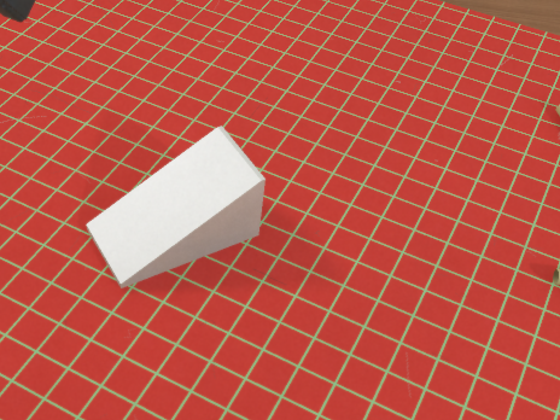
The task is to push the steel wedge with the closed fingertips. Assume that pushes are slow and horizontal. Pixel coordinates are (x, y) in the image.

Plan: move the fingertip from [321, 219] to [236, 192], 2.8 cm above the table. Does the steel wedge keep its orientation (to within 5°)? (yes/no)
no
